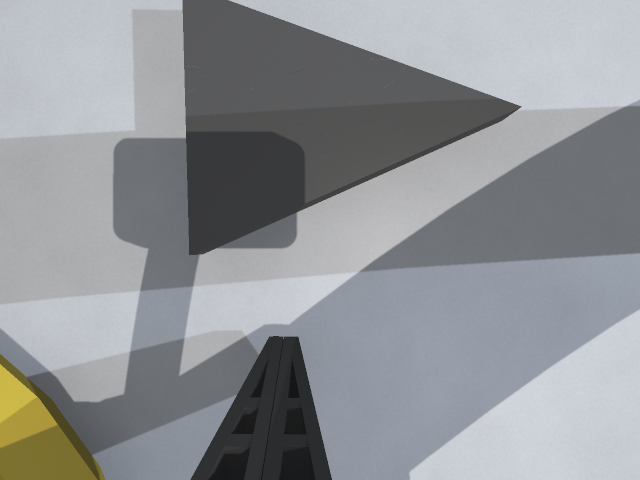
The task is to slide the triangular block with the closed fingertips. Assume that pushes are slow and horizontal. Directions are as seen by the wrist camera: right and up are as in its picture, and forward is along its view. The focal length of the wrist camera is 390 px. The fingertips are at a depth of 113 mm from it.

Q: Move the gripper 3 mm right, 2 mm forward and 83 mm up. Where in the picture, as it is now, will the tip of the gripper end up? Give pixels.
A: (294, 76)

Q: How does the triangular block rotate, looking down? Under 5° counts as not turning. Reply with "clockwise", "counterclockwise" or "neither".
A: clockwise
